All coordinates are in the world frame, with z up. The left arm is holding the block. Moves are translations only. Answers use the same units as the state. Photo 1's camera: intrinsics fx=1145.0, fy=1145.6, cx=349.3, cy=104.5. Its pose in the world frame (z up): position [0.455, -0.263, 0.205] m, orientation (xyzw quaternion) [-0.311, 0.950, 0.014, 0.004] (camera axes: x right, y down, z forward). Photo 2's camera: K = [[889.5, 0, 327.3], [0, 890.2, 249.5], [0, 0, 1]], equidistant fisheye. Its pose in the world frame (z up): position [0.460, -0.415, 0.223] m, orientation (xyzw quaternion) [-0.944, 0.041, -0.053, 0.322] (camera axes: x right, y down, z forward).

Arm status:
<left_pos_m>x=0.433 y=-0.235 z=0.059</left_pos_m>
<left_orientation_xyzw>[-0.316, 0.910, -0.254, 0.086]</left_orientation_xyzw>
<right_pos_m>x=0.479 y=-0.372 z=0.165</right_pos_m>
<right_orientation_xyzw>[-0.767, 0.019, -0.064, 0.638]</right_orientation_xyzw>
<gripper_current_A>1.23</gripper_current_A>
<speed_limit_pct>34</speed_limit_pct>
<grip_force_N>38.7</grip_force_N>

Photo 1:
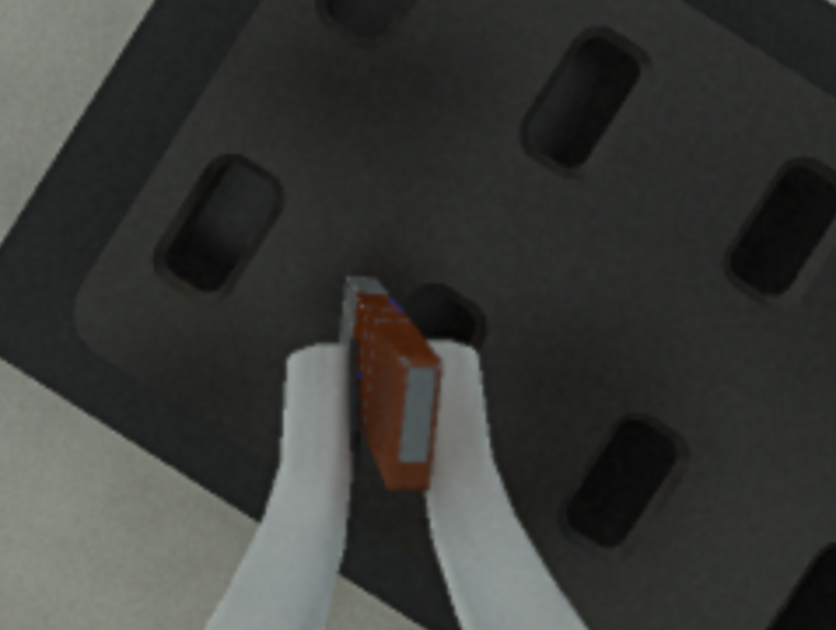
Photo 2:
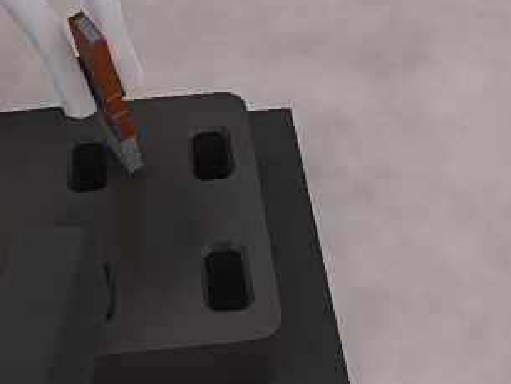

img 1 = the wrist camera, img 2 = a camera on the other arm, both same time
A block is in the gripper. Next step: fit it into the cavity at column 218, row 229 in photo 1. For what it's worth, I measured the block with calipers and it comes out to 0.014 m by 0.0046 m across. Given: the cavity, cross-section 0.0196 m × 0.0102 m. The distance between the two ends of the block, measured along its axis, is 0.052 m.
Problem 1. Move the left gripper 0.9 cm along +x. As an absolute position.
x=0.442 y=-0.235 z=0.059

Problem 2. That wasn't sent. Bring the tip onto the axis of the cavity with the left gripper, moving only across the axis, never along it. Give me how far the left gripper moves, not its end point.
x=0.025 y=0.001 z=0.000
